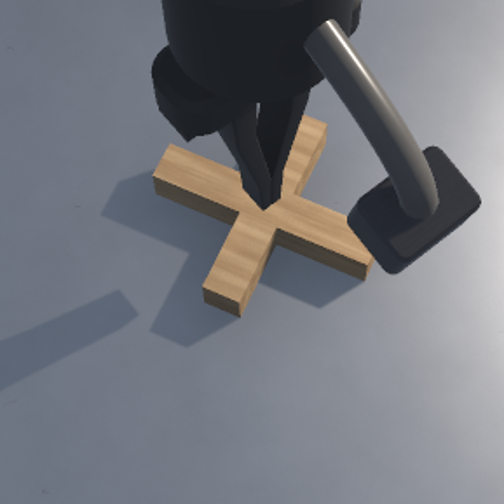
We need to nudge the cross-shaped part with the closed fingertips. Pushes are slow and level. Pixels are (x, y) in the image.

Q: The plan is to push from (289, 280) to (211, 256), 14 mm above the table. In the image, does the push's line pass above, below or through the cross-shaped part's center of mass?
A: Below it

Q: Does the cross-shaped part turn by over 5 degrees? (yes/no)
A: yes
